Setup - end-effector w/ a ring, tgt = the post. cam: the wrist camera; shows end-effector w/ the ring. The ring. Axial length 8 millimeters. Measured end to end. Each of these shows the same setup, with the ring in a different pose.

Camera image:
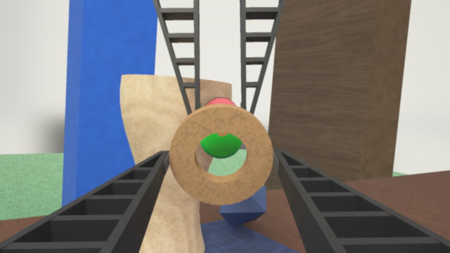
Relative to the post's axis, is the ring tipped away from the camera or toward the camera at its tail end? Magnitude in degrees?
0°
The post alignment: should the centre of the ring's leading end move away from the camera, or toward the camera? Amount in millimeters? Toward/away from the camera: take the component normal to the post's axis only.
0.0 mm
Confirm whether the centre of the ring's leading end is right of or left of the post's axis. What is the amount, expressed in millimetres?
0.0 mm
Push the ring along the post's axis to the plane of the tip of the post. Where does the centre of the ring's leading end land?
[221, 139]
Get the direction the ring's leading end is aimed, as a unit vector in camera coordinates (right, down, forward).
[-0.01, -0.26, 0.96]

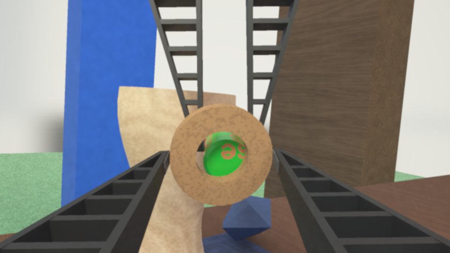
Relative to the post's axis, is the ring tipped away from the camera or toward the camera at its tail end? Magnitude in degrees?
Toward, 2°
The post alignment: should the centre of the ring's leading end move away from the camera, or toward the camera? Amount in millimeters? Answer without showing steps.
Away, 6.9 mm
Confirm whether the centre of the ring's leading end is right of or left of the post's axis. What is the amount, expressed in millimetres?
Left, 3.0 mm
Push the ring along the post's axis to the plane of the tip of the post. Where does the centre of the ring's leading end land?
[219, 150]
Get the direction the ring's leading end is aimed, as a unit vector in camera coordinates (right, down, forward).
[-0.15, -0.23, 0.96]

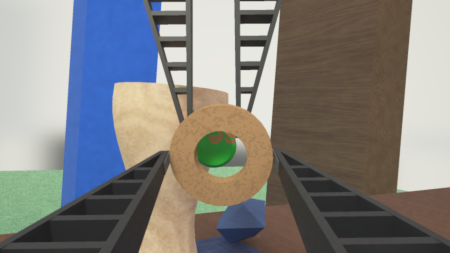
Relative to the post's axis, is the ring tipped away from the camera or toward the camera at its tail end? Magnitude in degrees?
Toward, 1°
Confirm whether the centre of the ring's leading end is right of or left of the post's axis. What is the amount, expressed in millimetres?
Right, 4.3 mm
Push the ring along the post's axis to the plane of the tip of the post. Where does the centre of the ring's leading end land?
[222, 147]
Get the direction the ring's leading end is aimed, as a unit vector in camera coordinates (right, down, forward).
[0.09, -0.18, 0.98]
